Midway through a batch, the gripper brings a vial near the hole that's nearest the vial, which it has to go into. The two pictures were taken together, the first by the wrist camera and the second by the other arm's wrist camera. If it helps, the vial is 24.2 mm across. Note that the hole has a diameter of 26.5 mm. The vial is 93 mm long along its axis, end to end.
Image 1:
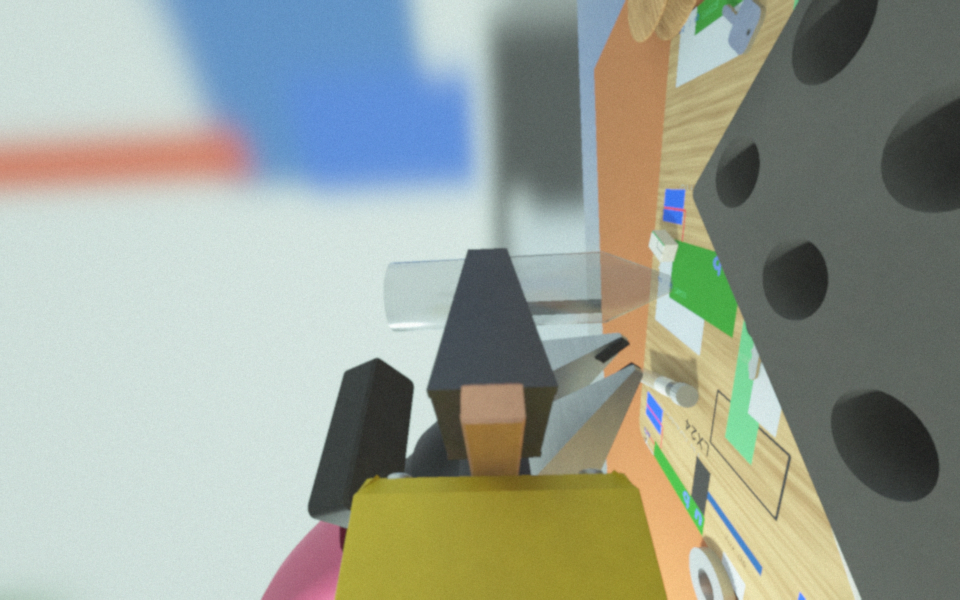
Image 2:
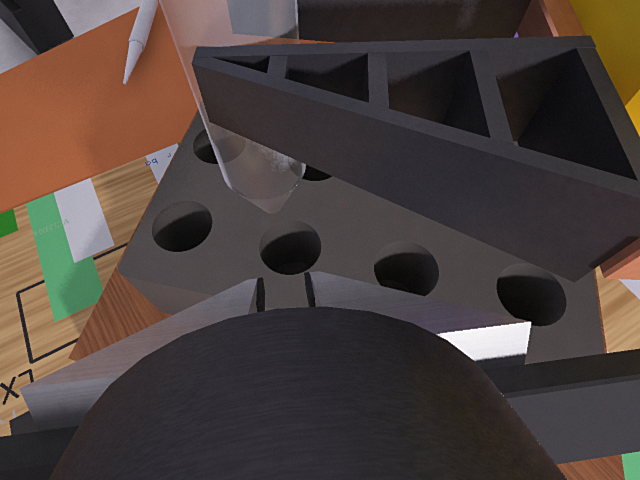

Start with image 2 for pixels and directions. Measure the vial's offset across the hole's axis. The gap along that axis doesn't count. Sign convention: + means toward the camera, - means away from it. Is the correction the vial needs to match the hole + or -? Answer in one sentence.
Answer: The correction is -.
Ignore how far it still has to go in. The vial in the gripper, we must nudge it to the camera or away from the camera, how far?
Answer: Away from the camera, 3.1 mm.
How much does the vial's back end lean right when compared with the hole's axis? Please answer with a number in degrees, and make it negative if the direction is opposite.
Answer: -1
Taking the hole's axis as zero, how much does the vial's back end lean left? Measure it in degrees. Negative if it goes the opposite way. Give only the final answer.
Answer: 1
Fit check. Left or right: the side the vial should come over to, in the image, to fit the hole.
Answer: Right
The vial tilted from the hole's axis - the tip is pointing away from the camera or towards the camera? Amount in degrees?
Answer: 1° away
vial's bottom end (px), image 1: (668, 283)
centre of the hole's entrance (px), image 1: (791, 279)
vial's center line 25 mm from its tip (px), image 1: (593, 287)
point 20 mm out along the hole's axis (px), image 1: (727, 281)
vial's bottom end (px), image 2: (272, 206)
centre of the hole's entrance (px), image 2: (290, 246)
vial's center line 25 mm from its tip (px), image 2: (262, 157)
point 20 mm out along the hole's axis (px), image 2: (286, 221)
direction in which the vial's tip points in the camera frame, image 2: [0.02, 0.47, 0.88]
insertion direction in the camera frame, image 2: [0.01, 0.48, 0.87]
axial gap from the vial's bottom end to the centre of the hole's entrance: 0.0360 m
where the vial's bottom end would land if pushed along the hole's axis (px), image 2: (281, 254)
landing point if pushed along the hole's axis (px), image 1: (779, 279)
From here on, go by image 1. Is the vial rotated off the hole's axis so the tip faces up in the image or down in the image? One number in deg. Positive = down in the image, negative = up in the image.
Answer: 0
